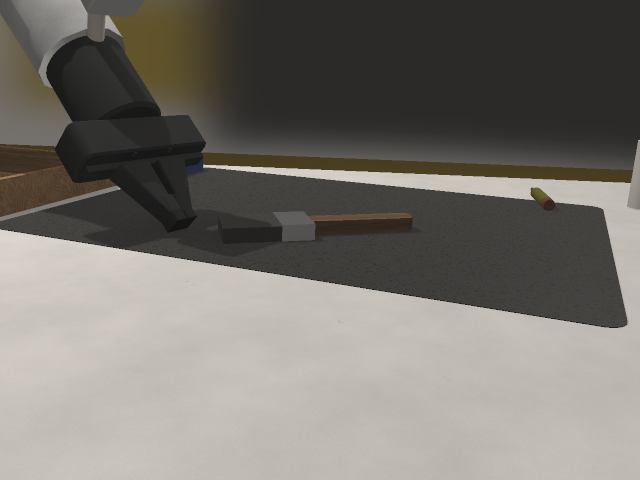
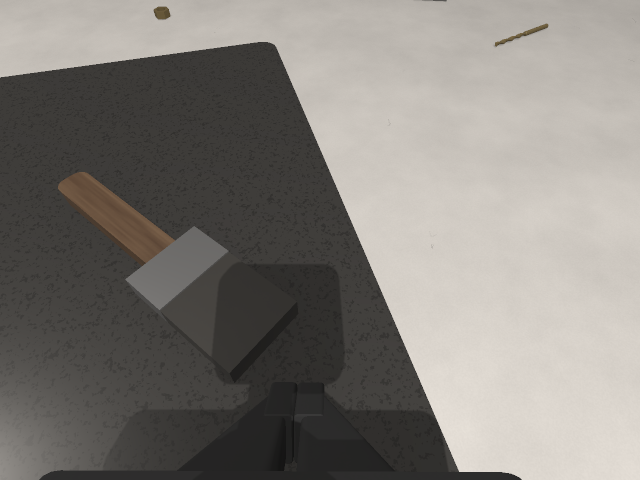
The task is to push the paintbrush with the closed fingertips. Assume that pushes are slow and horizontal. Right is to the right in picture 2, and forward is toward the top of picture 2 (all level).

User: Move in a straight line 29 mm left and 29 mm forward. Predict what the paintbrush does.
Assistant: It slides along with almost no turn.
